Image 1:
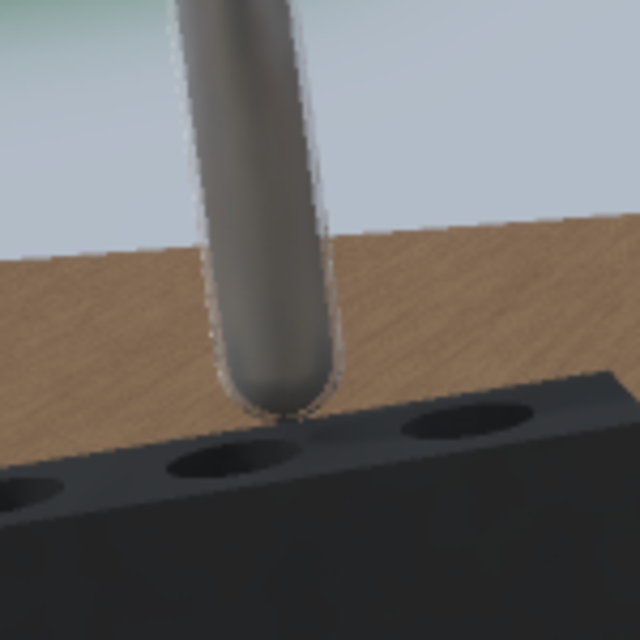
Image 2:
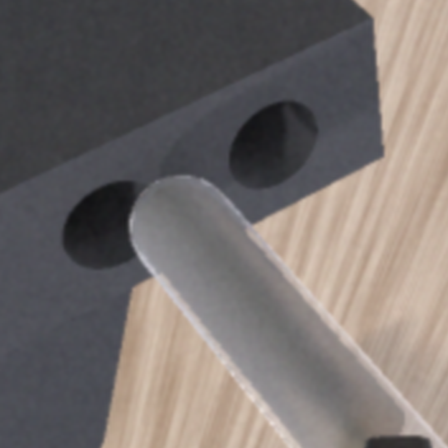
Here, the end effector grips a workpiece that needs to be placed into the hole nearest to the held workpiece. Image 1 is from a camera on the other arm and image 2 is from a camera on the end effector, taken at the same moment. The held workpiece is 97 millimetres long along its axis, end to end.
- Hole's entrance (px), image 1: [234, 458]
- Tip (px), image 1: [288, 418]
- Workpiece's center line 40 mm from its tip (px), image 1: [244, 92]
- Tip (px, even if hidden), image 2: [158, 198]
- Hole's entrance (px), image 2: [113, 226]
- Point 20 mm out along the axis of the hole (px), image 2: [176, 308]
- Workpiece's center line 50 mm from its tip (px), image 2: [347, 424]
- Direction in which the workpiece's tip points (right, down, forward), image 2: [-0.59, -0.67, 0.45]
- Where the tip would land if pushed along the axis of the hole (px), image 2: [149, 187]
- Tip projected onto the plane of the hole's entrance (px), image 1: [291, 441]
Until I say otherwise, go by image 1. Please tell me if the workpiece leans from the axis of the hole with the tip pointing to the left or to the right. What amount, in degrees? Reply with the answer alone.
Left, 1°
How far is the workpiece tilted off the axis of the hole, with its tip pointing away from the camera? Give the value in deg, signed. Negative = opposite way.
1
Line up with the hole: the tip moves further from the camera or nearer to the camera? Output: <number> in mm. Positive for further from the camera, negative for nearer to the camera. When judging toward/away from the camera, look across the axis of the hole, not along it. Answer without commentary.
-3.8
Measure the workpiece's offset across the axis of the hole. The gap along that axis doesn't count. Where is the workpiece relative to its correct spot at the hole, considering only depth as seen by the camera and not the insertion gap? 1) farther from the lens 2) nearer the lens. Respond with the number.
1
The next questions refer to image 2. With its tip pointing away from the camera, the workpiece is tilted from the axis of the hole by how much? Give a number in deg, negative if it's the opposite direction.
-1
